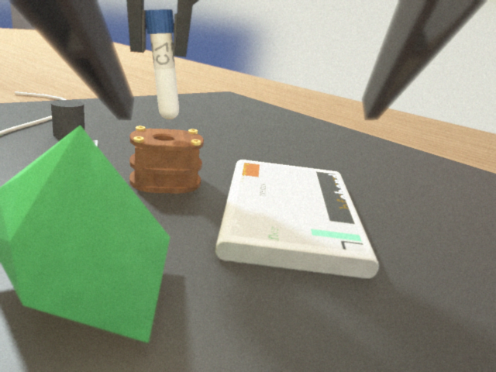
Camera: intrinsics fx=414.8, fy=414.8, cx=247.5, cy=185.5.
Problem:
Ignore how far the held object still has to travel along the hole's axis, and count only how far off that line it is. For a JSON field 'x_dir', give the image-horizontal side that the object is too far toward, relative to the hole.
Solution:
right

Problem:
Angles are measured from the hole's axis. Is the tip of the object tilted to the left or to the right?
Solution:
The tip is tilted to the right.
